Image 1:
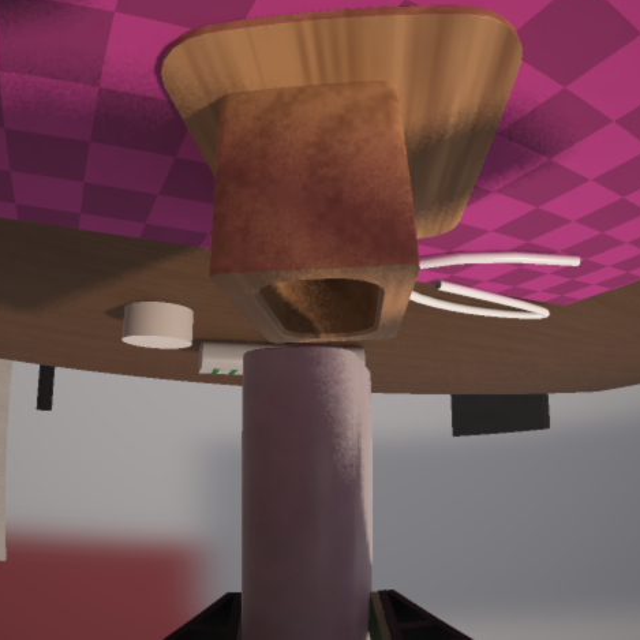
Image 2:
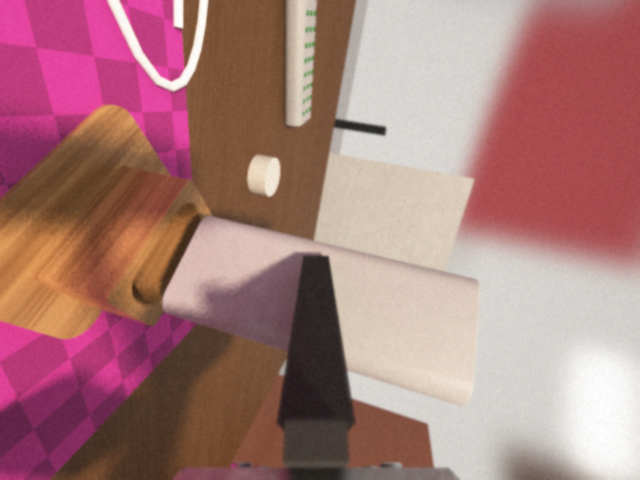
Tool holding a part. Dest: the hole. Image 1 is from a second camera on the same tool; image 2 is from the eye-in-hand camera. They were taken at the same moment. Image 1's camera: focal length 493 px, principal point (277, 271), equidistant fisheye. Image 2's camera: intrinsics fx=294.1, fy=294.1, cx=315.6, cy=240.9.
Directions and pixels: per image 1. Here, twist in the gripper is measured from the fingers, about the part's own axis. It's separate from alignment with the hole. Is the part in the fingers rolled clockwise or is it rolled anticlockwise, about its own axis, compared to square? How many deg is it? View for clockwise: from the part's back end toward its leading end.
anticlockwise, 14°

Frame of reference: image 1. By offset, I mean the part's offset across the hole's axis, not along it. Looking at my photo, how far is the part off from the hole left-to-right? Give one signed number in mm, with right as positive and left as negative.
-2 mm

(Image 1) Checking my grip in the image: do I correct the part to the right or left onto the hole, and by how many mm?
Right, 2 mm

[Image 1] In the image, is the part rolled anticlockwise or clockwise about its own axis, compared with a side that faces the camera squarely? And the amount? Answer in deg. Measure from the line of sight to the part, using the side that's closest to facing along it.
anticlockwise, 11°

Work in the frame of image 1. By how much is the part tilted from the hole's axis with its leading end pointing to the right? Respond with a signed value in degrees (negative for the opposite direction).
0

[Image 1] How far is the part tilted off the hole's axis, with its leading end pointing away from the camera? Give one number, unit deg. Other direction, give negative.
0

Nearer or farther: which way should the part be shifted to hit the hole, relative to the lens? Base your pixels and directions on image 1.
Farther

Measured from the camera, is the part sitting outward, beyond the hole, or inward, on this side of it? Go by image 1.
Inward

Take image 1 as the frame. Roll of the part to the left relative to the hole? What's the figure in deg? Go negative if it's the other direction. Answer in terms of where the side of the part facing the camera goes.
7
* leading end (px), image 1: (315, 365)
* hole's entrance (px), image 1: (325, 315)
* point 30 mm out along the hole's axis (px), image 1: (327, 464)
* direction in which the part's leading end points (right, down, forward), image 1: [0.00, -0.95, 0.32]
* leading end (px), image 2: (193, 263)
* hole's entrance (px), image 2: (172, 252)
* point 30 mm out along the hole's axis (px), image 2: (235, 269)
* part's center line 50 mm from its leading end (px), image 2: (303, 294)
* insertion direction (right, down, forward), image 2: [-0.96, -0.23, 0.18]
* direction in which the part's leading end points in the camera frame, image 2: [-0.96, -0.23, 0.18]
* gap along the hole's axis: 11 mm
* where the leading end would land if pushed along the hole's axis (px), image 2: (172, 258)
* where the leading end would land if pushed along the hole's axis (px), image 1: (315, 313)
